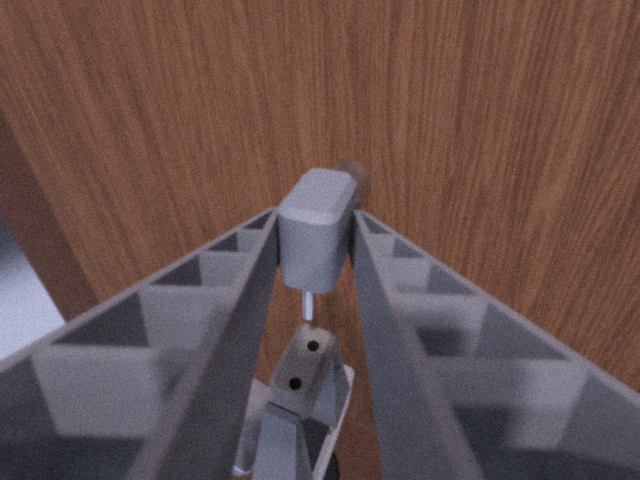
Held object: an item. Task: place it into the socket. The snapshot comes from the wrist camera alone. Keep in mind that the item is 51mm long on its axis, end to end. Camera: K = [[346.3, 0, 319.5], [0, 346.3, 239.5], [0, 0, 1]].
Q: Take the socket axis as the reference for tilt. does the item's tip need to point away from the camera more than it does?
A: yes
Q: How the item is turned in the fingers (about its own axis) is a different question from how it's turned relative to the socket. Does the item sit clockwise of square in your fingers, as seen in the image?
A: Yes
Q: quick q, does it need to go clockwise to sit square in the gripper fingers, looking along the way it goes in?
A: no
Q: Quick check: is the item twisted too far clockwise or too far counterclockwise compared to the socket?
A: counterclockwise
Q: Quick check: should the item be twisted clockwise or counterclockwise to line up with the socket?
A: clockwise
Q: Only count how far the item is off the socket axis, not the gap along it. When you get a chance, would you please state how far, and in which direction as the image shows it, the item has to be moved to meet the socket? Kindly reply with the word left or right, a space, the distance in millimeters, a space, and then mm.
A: left 5 mm
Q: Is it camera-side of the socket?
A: No.
